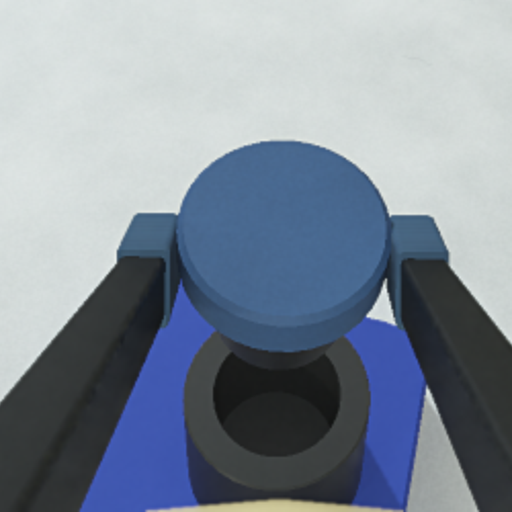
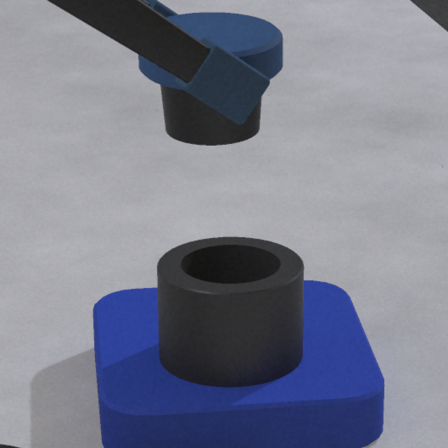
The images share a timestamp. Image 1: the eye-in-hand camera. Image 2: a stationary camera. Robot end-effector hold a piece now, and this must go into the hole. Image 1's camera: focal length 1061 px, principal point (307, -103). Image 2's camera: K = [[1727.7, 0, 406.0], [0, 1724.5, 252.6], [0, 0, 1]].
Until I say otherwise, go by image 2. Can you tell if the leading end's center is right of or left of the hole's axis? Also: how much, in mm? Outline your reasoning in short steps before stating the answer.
Leading end at (212, 128), hole at (230, 263)
Gap along the axis ≈ 34.9 mm
Pushed straight in, it lands at (214, 265)
Its miss has a component of 16.7 px left
Scale that way ≈ 4.17 px/mm
Offset = 16.7 / 4.17 = 4.0 mm
So: 4.0 mm left
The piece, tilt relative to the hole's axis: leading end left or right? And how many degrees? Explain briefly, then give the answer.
Leading end at (212, 128)
20 mm back along its center line: (210, 46)
If it were straight, that would be at (211, 45)
The difference has a component of 1.2 px left
At about 4.41 px/mm, that's 1.2 / 4.41 = 0.3 mm
Its upper end leans asin(0.3 / 20) = 1° that way, so its leading end points right
So: 1° right
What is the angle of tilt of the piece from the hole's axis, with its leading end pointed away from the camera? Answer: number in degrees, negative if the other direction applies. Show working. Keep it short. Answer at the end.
If it were straight, the piece would be seen about 71° from end-on
It's seen about 69° from end-on
Its upper end leans 71 - 69 = 2° toward the camera, so its leading end points away from the camera
So: 2
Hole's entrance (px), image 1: (277, 391)
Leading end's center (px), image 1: (278, 306)
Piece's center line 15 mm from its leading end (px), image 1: (282, 254)
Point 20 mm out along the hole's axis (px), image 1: (278, 332)
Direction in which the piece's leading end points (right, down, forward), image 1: [-0.06, 0.78, 0.62]
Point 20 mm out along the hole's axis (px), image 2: (230, 186)
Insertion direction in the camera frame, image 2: [-0.03, 0.92, 0.39]
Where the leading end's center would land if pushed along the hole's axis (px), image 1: (275, 413)
